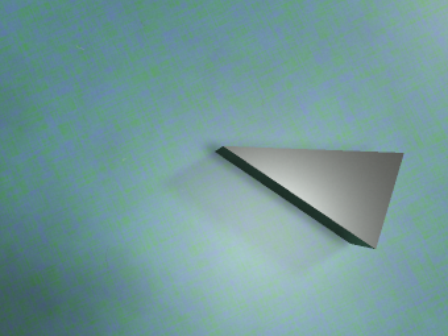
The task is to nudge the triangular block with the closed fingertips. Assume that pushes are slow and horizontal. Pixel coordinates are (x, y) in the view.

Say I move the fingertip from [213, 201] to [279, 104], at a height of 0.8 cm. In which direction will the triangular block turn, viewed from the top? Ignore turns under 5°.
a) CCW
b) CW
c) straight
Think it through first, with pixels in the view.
In the view, it goes mostly up.
The center of mass is at [323, 183].
The push's line passes left of the center of mass.
Pushing up, left of the center of mass, turns it clockwise.
Answer: b
